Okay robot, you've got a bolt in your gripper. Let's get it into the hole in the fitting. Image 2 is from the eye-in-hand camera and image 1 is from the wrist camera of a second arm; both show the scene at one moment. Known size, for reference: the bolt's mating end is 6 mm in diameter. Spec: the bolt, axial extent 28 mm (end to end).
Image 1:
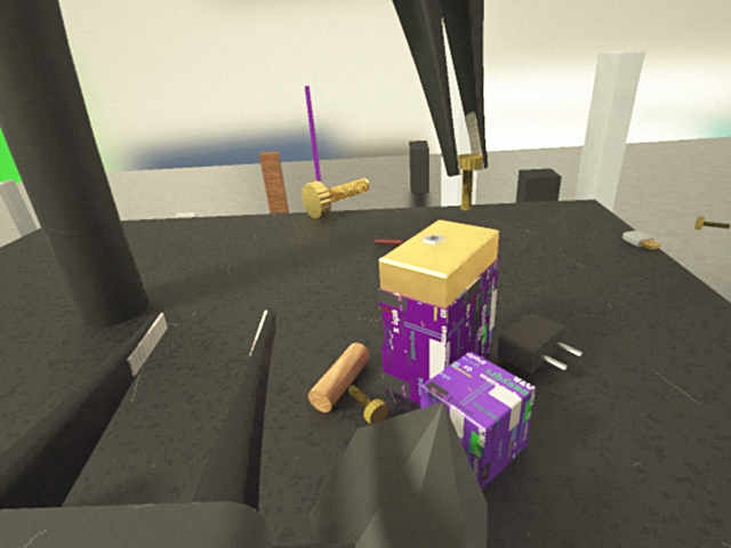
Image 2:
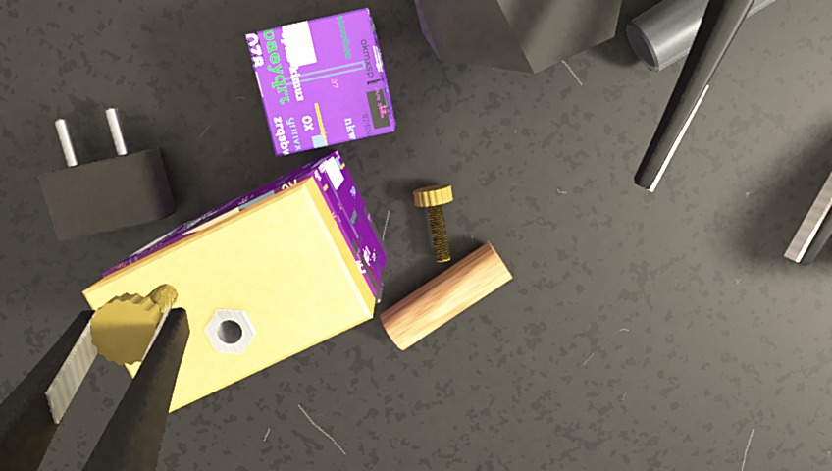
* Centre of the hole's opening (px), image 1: (433, 238)
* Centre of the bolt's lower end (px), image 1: (466, 208)
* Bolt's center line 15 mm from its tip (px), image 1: (467, 181)
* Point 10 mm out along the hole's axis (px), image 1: (433, 222)
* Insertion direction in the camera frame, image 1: [0.07, 0.88, 0.46]
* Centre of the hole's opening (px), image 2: (229, 332)
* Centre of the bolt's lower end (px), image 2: (166, 294)
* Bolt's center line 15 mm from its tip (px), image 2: (145, 313)
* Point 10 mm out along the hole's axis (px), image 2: (221, 344)
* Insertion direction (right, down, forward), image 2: [-0.01, -0.19, 0.98]
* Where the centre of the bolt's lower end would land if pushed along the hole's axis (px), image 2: (189, 274)
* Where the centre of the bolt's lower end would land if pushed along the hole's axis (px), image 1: (465, 243)
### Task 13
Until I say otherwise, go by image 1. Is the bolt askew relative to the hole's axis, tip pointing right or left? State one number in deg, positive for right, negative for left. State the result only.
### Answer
0
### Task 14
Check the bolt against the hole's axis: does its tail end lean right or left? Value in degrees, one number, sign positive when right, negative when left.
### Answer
0
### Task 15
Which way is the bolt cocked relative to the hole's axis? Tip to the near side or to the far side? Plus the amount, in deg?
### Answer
1° to the near side
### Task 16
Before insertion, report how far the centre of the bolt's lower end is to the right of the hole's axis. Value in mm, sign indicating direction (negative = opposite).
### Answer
17.7
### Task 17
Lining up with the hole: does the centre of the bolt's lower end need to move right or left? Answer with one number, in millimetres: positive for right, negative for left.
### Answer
-17.7
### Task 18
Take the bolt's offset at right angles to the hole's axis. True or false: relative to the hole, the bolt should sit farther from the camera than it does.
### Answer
True
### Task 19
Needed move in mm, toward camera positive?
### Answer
-6.8 mm
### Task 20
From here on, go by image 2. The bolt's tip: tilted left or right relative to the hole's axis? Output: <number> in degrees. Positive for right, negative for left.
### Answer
1
